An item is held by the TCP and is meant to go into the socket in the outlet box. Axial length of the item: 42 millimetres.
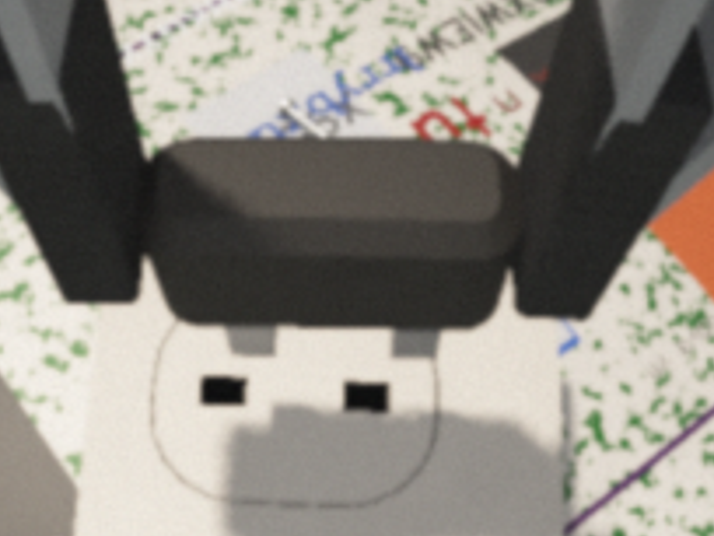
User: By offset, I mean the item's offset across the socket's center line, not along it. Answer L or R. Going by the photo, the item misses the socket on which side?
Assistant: R

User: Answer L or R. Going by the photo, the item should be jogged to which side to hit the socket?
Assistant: L

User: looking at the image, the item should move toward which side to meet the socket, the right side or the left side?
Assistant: the left side

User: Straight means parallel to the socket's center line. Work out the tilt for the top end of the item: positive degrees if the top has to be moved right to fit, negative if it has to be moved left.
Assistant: +2.4°

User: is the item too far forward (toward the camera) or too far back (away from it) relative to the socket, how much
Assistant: too far back, 1.3 mm

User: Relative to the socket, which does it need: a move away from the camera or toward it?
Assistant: toward
